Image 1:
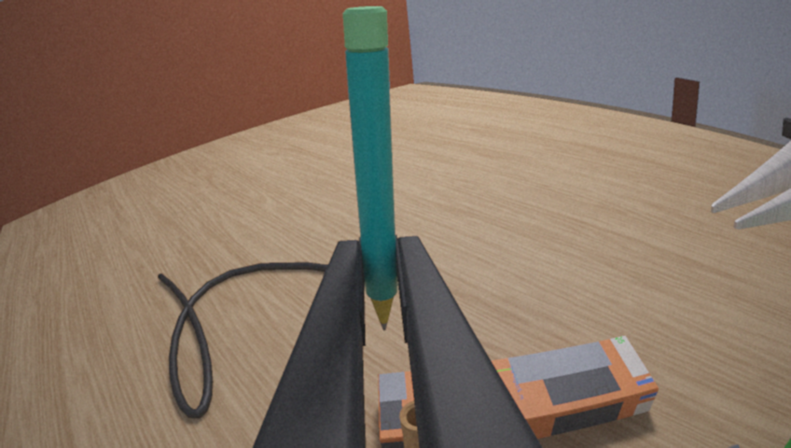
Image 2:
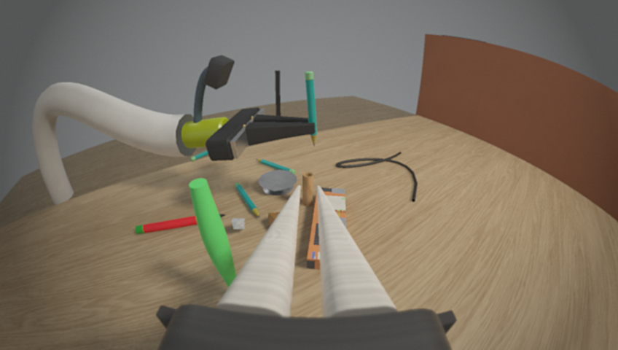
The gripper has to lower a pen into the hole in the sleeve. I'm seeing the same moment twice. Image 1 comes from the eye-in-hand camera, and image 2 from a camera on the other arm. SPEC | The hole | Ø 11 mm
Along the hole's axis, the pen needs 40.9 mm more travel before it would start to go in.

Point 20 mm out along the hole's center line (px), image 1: [416, 381]
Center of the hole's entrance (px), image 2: [308, 174]
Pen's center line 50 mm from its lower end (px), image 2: [311, 112]

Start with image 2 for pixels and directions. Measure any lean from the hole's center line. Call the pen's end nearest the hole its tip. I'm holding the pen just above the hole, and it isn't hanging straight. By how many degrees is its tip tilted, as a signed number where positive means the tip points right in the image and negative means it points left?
5.1°

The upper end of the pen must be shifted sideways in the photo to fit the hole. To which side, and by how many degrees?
Right, 5.1°

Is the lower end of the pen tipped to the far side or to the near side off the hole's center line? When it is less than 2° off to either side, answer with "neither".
Far side

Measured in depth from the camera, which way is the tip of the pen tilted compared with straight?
Away from the camera

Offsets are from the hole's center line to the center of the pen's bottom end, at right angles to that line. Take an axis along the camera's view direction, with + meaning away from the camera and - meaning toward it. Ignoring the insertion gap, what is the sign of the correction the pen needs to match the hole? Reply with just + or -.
-

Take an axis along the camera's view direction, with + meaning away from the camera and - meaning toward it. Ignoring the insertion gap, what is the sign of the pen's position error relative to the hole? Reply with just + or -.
+
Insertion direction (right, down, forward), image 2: [-0.02, 0.87, 0.50]
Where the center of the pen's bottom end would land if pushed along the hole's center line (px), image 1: [395, 403]
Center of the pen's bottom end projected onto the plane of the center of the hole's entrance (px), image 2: [313, 171]
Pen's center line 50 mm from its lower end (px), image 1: [375, 204]
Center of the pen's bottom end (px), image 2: [314, 146]
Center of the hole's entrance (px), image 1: [419, 414]
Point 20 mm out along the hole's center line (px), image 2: [308, 162]
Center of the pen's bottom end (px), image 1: [384, 329]

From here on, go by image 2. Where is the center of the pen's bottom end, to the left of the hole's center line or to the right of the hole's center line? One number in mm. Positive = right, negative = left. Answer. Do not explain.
7.9

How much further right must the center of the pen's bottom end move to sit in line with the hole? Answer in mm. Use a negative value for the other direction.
-7.9
